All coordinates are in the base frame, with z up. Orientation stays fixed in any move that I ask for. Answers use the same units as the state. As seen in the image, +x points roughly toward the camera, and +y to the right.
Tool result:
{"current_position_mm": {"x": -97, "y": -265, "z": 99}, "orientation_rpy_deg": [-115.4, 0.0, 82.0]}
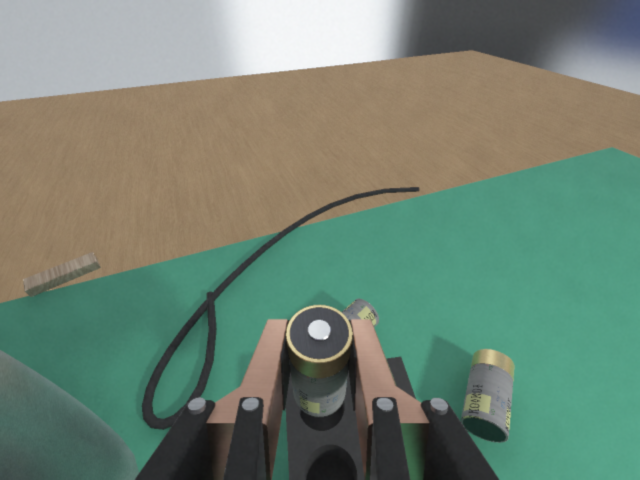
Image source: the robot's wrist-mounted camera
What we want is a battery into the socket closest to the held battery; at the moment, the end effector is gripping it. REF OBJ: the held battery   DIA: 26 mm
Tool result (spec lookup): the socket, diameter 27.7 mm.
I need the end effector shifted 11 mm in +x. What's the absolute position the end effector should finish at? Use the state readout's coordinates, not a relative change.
{"x": -86, "y": -265, "z": 99}
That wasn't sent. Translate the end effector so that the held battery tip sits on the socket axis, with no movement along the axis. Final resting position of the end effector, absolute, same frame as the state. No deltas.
{"x": -105, "y": -263, "z": 99}
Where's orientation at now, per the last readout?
[-115.4, 0.0, 82.0]
